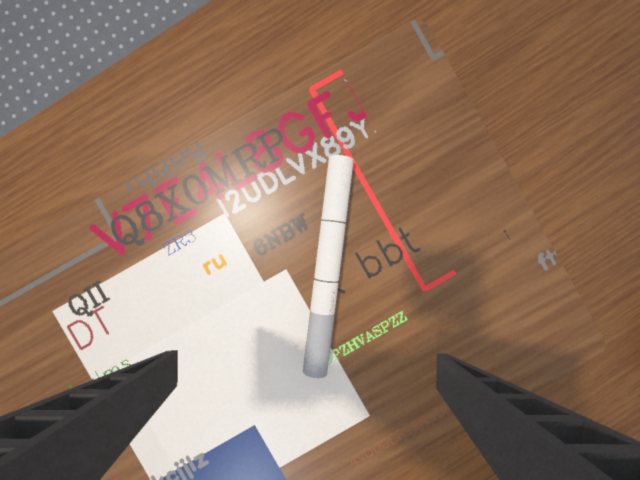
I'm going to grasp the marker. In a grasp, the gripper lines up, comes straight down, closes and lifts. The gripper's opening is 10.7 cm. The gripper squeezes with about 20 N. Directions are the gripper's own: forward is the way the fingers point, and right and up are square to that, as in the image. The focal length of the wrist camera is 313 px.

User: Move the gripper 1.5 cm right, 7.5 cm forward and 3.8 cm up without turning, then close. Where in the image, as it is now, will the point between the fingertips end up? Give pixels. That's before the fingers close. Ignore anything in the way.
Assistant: (334, 264)

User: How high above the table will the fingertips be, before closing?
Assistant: 0.7 cm

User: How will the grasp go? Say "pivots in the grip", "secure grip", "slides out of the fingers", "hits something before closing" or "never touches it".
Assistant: secure grip
